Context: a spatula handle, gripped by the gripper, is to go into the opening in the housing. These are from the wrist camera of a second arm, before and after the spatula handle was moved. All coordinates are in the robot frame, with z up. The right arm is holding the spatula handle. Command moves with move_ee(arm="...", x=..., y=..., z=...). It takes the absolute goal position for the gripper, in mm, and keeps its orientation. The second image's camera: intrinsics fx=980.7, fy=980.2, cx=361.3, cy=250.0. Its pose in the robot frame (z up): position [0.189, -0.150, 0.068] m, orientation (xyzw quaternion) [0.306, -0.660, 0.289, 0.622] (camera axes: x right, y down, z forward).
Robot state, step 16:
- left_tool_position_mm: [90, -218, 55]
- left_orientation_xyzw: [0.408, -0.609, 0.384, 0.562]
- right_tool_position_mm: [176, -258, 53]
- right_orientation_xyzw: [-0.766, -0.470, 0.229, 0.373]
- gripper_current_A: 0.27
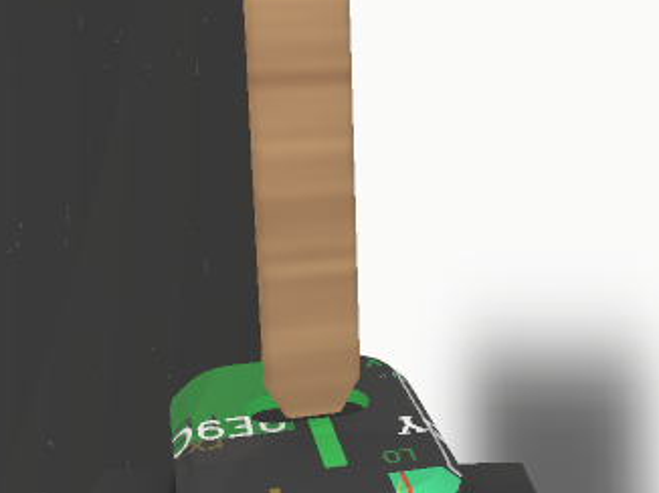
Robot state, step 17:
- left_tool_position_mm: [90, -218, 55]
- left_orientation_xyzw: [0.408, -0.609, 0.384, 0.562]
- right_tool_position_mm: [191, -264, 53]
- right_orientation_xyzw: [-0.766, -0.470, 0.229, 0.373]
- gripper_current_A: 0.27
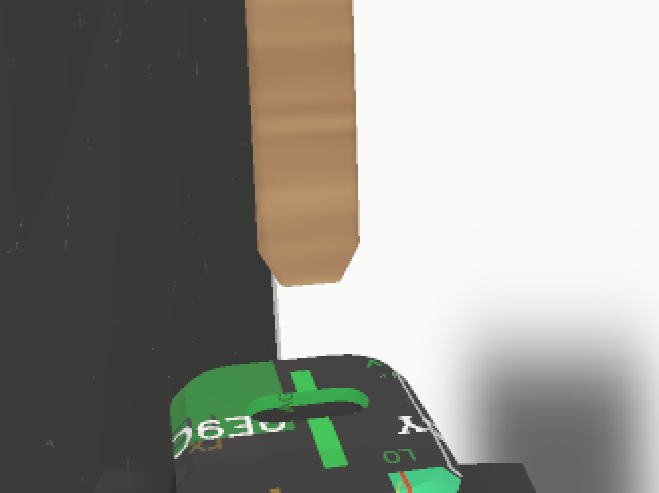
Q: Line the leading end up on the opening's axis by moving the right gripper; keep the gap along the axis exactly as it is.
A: move_ee(arm="right", x=190, y=-268, z=52)
